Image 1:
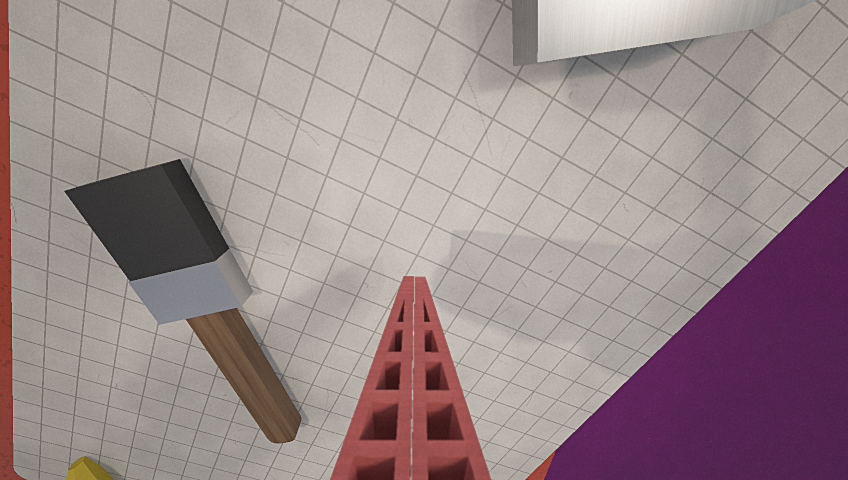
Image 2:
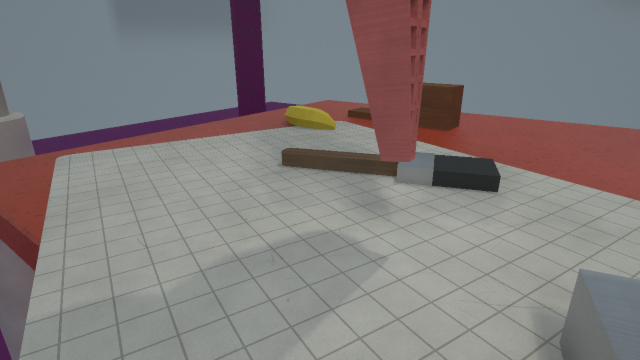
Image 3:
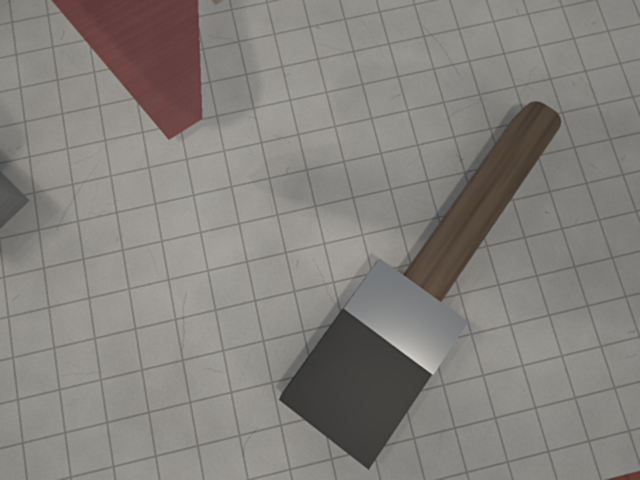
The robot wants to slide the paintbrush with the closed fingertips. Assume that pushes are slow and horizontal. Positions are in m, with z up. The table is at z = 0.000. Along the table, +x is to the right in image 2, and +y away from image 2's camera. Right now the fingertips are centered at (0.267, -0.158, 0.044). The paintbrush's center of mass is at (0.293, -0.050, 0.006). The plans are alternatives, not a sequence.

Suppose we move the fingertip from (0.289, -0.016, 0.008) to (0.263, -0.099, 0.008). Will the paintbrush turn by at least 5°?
Yes.

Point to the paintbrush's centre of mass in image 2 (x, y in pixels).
(401, 166)

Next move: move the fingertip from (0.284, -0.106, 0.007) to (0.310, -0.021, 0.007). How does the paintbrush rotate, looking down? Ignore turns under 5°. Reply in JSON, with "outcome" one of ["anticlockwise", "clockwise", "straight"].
{"outcome": "anticlockwise"}

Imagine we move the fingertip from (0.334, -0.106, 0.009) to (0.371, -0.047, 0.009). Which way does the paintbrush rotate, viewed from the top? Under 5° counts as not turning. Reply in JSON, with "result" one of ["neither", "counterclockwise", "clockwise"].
{"result": "counterclockwise"}
